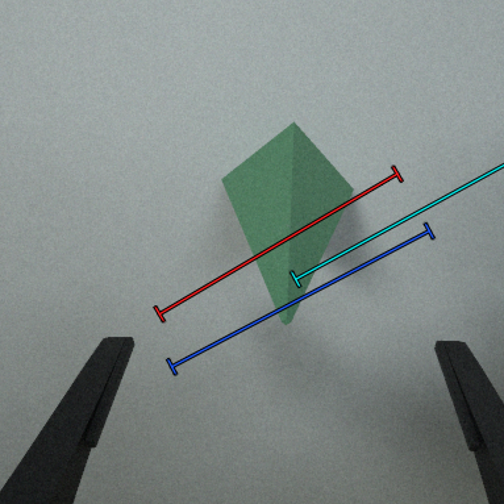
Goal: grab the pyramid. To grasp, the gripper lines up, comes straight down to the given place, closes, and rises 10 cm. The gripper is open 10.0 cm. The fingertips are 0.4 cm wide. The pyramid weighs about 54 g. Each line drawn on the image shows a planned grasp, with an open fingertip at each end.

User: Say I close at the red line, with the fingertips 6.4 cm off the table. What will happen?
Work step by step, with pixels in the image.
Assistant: Open fingertips: [159, 314] and [397, 173]
Way in: clear.
Between the pads: nothing. They close 0.5 cm to the side of it.
Answer: The fingers miss it, and close on air.
